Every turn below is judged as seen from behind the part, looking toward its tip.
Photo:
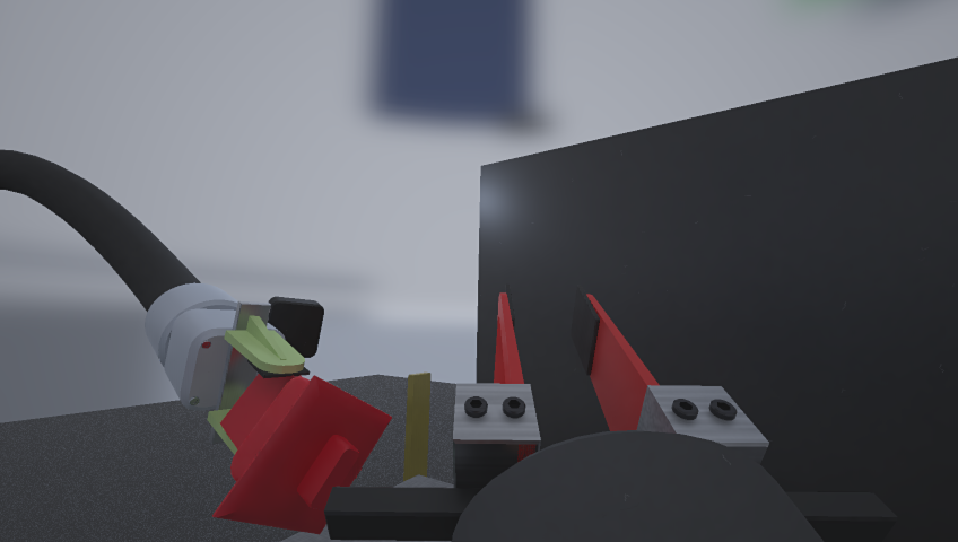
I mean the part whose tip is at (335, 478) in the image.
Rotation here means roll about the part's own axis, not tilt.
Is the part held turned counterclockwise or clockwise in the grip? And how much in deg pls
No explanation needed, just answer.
29° counterclockwise

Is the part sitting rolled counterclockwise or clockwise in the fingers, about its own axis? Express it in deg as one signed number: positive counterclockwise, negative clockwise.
29

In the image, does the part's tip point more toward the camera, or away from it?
toward
